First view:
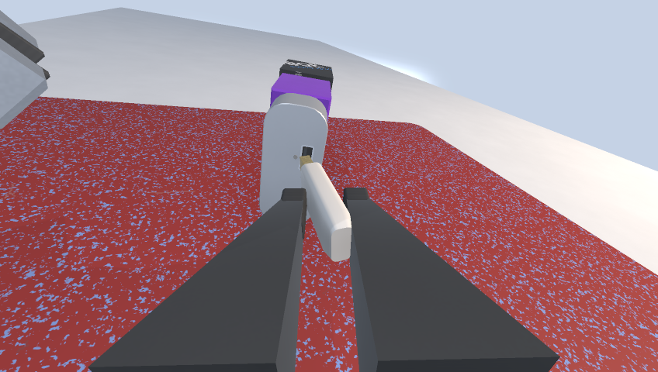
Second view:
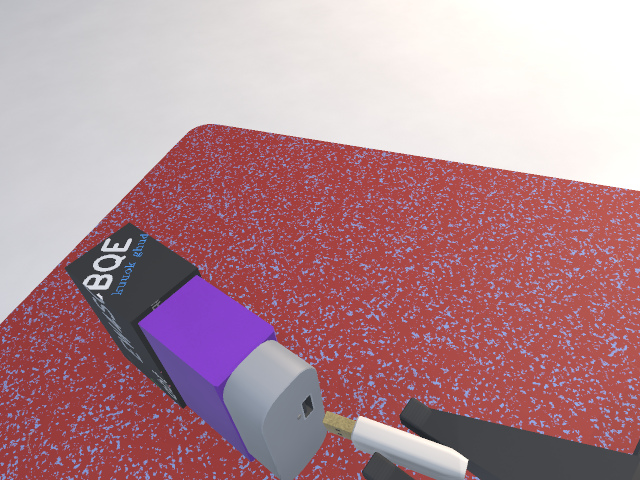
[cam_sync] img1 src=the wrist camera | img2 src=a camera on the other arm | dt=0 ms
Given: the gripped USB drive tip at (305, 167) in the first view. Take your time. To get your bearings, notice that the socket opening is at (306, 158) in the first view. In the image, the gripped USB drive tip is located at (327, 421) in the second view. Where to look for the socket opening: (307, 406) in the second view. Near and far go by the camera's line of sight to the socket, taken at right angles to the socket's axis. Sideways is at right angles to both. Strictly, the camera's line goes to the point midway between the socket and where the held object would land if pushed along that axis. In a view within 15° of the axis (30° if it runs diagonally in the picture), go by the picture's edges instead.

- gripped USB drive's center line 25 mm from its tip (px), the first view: (319, 197)
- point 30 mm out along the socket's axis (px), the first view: (302, 191)
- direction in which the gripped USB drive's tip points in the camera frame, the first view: [-0.29, -0.52, 0.81]
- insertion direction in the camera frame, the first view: [-0.02, -0.52, 0.86]
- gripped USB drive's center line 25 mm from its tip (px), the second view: (391, 444)
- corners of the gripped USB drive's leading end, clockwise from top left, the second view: (326, 410), (332, 420), (327, 431), (321, 422)
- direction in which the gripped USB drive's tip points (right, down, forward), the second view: [-0.91, -0.21, 0.36]
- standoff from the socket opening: 10 mm
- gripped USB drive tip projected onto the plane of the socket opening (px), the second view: (307, 406)
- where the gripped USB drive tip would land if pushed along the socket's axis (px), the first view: (306, 158)
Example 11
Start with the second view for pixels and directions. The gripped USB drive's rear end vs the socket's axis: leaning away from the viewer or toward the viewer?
away
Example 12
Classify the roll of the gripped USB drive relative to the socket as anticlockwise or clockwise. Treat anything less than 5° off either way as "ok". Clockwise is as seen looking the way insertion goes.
anticlockwise
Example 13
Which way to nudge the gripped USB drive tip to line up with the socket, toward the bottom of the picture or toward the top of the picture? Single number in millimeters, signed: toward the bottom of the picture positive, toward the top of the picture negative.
0
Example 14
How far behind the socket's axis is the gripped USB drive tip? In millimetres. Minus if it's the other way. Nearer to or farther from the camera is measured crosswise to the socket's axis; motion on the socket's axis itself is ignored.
0
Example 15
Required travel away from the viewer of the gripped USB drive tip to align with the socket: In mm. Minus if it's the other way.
0
